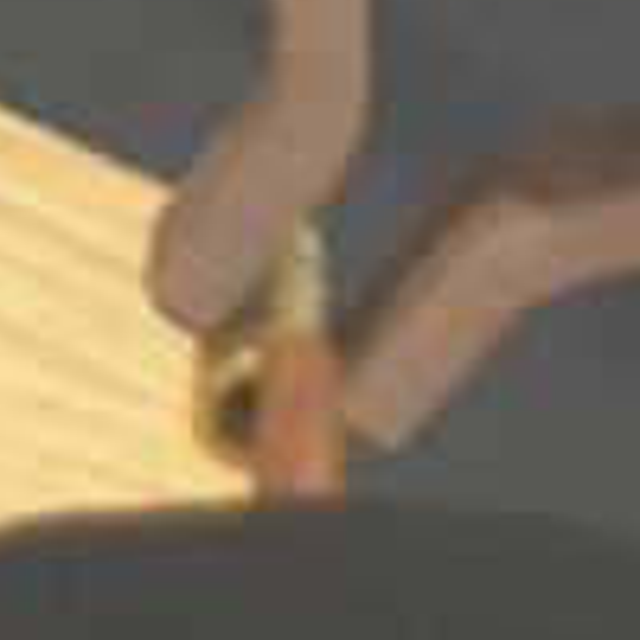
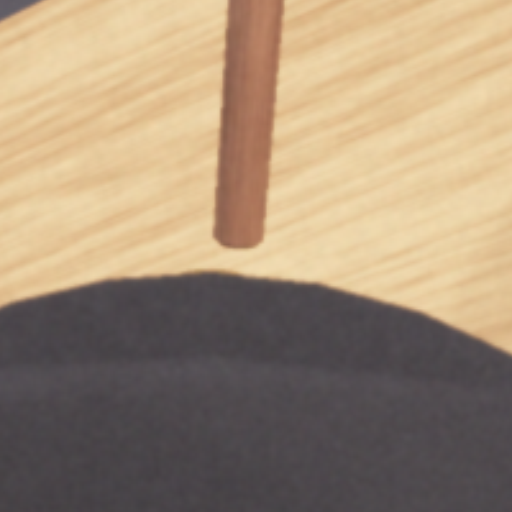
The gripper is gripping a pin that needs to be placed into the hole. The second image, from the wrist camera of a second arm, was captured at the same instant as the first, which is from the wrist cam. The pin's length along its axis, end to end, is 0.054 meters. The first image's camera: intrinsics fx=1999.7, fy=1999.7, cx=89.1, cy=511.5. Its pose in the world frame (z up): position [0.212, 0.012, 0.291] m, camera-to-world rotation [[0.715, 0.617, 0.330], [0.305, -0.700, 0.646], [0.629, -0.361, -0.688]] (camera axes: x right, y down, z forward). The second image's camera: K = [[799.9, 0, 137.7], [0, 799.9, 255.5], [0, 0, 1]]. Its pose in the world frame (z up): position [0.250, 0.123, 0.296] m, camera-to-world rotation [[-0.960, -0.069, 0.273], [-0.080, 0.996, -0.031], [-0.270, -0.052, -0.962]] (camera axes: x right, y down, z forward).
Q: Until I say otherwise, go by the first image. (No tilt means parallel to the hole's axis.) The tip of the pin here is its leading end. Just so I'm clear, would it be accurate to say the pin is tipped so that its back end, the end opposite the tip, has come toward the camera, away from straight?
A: Yes
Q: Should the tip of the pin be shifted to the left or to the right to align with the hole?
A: left
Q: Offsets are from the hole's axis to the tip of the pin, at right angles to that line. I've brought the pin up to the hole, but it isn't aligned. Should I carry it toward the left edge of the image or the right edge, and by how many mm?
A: The left edge, 2.8 mm
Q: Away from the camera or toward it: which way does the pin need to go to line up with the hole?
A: away
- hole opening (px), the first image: [257, 418]
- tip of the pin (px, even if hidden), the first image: [297, 362]
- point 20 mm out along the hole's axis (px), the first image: [251, 564]
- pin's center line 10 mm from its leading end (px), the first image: [297, 422]
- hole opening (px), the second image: [211, 280]
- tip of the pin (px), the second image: [237, 242]
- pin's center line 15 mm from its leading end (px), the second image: [247, 112]
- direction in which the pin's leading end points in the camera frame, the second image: [-0.03, 0.94, 0.34]
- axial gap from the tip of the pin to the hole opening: 7.5 mm
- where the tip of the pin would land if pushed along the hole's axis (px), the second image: [236, 304]
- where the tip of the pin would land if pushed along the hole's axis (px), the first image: [297, 314]
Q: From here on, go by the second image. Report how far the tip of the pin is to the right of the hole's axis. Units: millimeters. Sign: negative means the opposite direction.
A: 3.1
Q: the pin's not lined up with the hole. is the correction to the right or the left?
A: to the left
